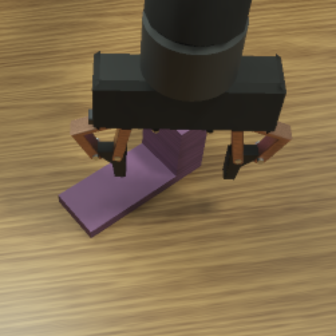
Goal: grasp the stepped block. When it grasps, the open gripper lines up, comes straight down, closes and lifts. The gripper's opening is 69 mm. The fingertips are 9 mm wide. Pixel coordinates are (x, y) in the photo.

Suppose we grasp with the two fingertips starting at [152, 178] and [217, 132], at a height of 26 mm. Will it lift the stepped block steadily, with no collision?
Yes.
